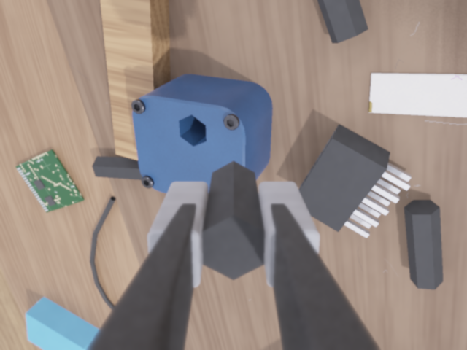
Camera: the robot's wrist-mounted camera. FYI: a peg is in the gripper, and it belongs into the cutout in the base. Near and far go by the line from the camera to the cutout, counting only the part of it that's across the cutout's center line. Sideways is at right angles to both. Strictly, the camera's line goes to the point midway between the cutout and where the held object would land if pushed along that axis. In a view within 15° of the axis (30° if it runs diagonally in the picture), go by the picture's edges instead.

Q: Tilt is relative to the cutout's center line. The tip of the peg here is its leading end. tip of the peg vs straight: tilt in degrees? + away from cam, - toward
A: +25°

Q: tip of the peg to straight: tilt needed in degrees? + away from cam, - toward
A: -25°

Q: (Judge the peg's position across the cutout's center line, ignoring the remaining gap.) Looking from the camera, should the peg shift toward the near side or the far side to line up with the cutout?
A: Far side
